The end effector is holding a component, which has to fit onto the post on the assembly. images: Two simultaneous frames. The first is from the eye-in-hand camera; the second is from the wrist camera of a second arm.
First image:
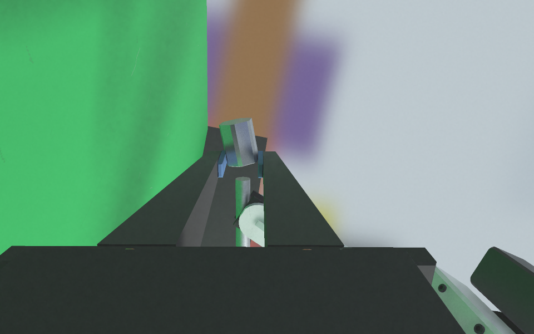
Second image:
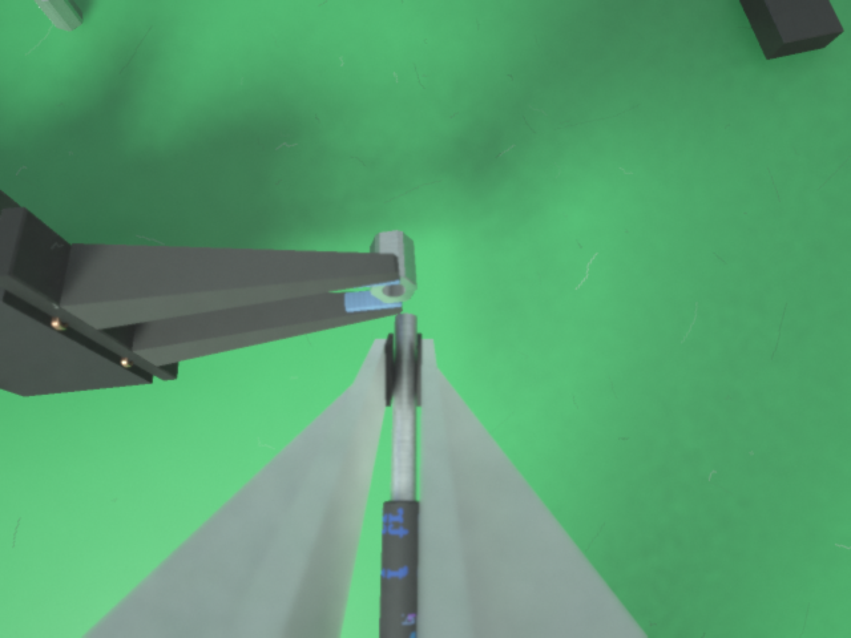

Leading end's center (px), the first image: (243, 161)
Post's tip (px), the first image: (243, 178)
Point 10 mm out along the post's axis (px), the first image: (243, 158)
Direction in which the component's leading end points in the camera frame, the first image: [0.17, 0.94, 0.30]
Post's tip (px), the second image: (406, 317)
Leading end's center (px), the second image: (393, 290)
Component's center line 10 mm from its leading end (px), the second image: (392, 266)
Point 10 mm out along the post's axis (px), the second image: (406, 288)
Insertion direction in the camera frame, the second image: [0.00, 0.92, -0.40]
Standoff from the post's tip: 9.2 mm
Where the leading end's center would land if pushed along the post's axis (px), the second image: (393, 317)
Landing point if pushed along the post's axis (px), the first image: (243, 181)
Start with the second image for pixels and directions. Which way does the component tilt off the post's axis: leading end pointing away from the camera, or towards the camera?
Towards
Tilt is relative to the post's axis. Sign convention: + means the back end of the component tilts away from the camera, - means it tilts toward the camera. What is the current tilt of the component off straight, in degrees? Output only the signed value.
+11
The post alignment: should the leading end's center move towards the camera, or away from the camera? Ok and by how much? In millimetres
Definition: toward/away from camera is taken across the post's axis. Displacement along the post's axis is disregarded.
0.3 mm away
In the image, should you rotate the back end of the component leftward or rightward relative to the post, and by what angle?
Rightward, 3°
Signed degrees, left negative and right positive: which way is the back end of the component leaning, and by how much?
-3°
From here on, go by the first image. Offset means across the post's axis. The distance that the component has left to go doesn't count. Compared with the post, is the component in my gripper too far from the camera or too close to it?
It's too close to the camera.
